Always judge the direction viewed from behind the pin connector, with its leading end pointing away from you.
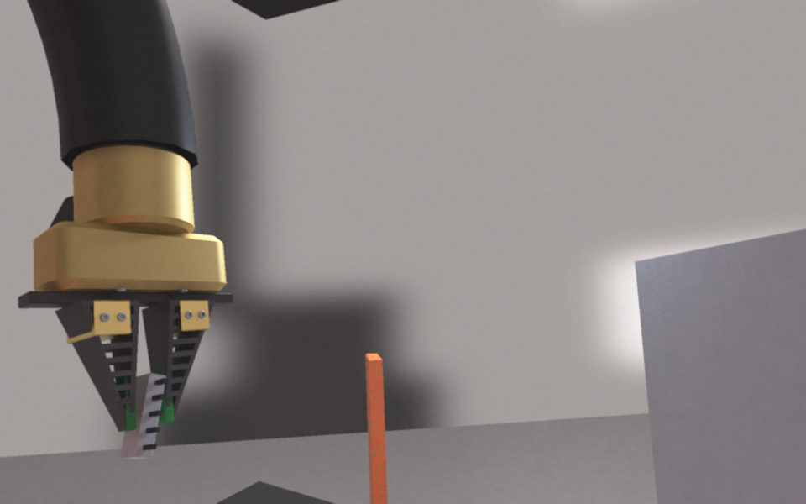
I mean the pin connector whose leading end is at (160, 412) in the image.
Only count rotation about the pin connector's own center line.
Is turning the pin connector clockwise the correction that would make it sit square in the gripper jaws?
Yes
